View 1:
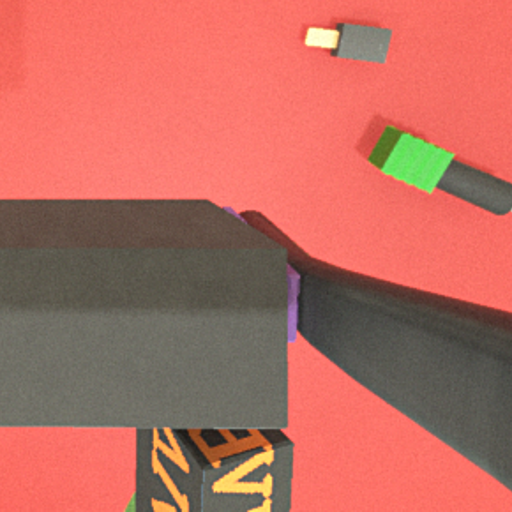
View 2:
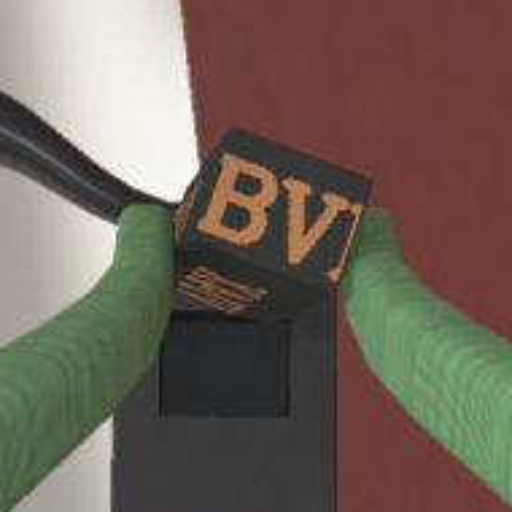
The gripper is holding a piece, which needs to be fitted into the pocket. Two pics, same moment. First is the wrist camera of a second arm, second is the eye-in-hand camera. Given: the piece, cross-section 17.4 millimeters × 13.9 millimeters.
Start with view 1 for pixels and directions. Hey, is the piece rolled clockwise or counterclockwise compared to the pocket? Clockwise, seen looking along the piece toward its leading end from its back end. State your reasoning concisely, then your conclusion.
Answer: Across its leading end, its midline runs from x=166, y=418 to x=250, y=396
Matched to the pocket, that would run from x=160, y=407 to x=258, y=407
So it's rolled about 19° clockwise
Final answer: clockwise

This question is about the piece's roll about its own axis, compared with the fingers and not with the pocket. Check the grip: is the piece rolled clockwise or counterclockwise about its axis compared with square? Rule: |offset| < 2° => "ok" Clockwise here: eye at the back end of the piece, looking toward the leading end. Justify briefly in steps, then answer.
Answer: Across its leading end, its midline runs from x=166, y=418 to x=250, y=396
Square in the fingers, that would run from x=160, y=407 to x=258, y=407
So it's rolled about 19° clockwise
Final answer: clockwise

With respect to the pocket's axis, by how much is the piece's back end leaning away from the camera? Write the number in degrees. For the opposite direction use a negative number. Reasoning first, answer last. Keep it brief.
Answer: Leading end at x=209, y=407
10 mm back along its center line: x=207, y=471
If it were straight, that would be at x=210, y=479
The difference has a component of 6.9 px away from the camera
At about 4.9 px/mm, that's 6.9 / 4.9 = 1.4 mm
Its back end leans asin(1.4 / 10) = 8° that way, so its leading end points towards the camera
Final answer: 8

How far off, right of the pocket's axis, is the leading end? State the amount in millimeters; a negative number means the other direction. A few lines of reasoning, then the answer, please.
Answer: Leading end at x=209, y=407, pocket at x=111, y=361
Gap along the axis ≈ 6.3 mm
Pushed straight in, it lands at x=209, y=362
Its miss has a component of 98.3 px right
Scale that way ≈ 7.18 px/mm
Offset = 98.3 / 7.18 = 13.7 mm
Final answer: 13.7

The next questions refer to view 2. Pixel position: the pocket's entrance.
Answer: x=225, y=363

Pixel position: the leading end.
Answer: x=227, y=257

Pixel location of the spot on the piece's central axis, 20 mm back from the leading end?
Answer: x=252, y=236

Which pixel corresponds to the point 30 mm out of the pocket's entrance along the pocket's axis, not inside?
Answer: x=228, y=345

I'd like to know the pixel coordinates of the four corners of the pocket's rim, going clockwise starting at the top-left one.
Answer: x=160, y=309, x=292, y=311, x=291, y=418, x=158, y=416

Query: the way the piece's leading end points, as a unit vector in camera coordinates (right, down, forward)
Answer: [-0.13, 0.14, 0.98]

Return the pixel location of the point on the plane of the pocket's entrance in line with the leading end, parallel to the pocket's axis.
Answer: x=226, y=264
